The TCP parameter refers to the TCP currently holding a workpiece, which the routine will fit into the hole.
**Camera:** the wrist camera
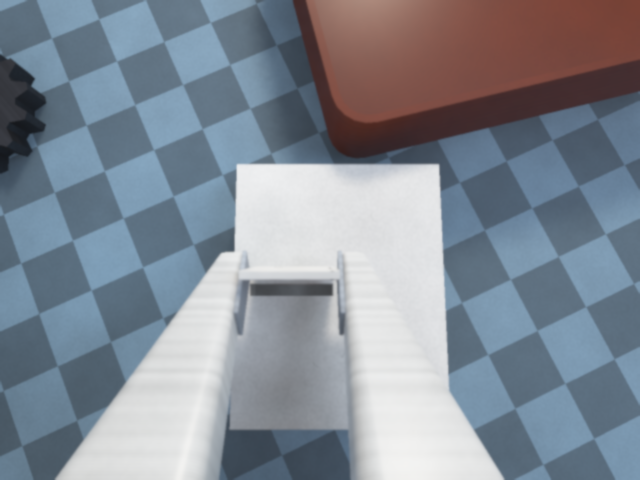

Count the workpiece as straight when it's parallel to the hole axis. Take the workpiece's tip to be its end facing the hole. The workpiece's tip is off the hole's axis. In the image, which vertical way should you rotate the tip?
Down

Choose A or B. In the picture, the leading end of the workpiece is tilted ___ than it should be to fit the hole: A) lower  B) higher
B

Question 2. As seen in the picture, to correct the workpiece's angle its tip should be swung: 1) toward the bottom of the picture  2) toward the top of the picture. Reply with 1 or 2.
1

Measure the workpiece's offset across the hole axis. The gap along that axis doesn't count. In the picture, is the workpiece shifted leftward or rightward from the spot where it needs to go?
It's shifted rightward.

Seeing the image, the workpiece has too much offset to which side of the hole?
The right

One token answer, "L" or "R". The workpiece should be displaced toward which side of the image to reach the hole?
L

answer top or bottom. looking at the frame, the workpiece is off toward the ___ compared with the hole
top

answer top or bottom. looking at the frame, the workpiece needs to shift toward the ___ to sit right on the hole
bottom
